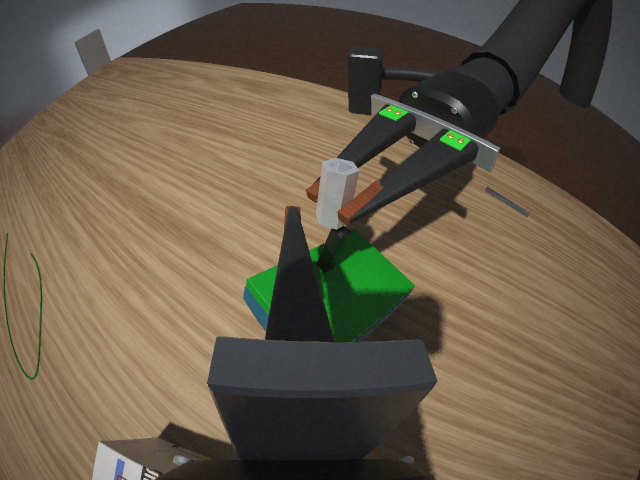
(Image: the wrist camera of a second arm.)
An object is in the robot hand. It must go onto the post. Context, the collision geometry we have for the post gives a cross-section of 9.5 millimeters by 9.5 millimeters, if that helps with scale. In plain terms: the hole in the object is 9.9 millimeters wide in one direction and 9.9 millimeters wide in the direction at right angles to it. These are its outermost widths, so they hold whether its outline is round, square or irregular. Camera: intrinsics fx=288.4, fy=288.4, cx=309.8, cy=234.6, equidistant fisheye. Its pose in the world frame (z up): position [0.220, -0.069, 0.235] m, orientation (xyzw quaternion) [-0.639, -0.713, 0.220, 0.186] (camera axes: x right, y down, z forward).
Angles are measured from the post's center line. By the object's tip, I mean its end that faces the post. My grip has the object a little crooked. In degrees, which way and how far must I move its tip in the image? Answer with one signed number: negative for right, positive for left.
10°
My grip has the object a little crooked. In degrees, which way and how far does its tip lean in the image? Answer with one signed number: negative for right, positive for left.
-10°
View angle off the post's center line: 53 degrees
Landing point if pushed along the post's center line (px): [330, 223]
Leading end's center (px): [331, 219]
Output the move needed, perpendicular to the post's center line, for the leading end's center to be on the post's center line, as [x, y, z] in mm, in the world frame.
[2.0, 7.7, -1.5]
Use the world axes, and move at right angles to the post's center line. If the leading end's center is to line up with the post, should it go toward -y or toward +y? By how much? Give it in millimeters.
8 mm +y
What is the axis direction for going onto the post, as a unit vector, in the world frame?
[0.26, -0.25, -0.93]
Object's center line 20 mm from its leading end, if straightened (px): [342, 192]
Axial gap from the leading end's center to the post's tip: 3 mm
